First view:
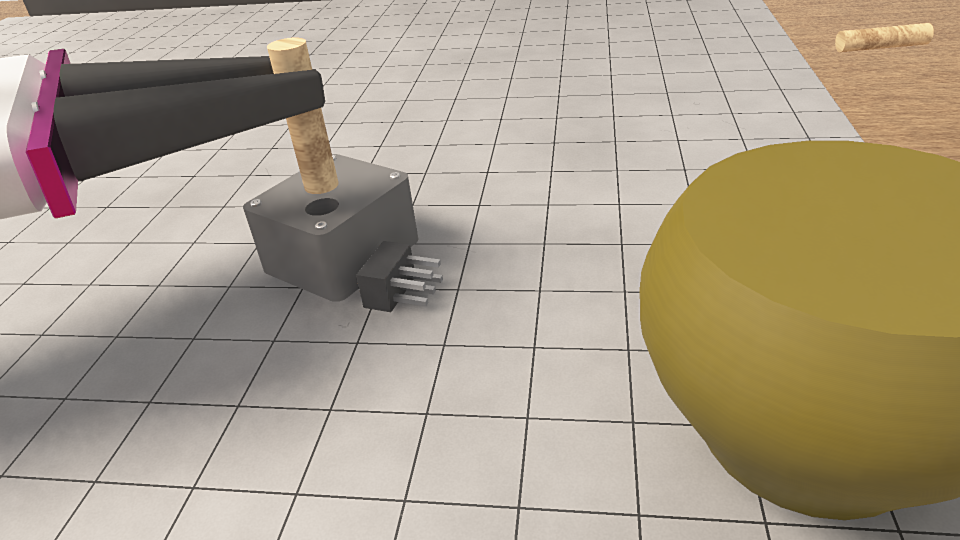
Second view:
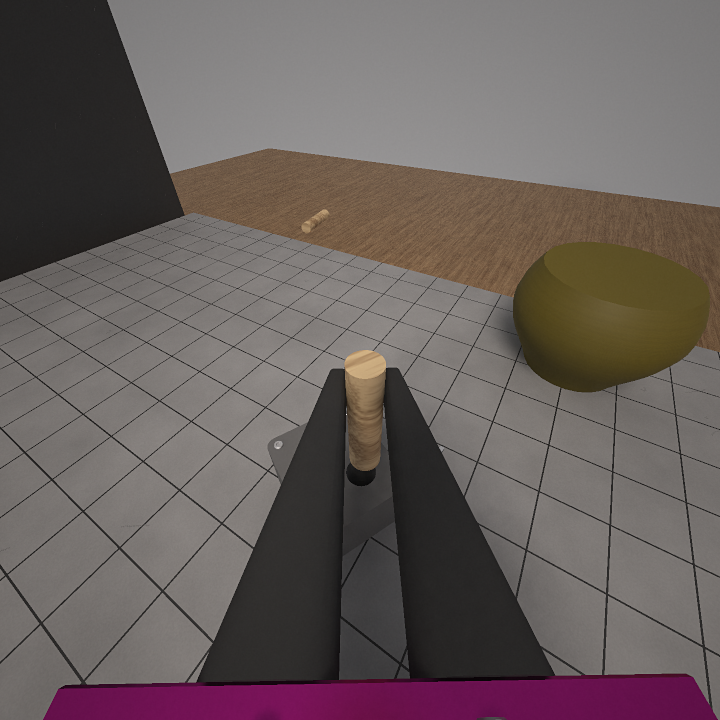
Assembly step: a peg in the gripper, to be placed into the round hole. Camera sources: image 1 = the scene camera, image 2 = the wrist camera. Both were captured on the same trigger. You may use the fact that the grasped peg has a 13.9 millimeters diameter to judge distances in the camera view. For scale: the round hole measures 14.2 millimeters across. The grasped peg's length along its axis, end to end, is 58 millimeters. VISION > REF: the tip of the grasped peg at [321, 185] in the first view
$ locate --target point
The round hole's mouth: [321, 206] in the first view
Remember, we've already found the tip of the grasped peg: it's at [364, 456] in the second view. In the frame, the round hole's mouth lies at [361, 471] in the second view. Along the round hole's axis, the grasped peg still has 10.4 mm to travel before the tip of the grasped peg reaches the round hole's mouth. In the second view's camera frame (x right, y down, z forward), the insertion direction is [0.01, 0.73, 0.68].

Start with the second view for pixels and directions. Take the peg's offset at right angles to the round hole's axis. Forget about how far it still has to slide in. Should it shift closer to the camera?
Yes
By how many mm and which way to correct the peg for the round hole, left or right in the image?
1.8 mm left
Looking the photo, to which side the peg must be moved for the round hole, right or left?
Left
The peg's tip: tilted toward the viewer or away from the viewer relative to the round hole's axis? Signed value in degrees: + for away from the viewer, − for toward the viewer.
0
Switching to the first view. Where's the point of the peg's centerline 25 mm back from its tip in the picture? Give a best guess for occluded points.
[307, 129]
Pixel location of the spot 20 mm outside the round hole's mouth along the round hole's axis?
[311, 163]
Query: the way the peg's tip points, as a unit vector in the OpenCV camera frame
[0.08, 0.81, 0.58]
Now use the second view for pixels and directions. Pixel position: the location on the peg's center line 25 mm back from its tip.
[365, 423]
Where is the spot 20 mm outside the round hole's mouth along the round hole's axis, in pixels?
[360, 448]
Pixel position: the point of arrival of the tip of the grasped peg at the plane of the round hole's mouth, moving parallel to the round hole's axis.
[364, 468]
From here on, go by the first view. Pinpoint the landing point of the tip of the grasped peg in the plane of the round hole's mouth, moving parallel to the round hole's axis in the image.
[327, 207]
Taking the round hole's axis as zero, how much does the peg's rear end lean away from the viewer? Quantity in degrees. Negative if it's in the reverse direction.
0
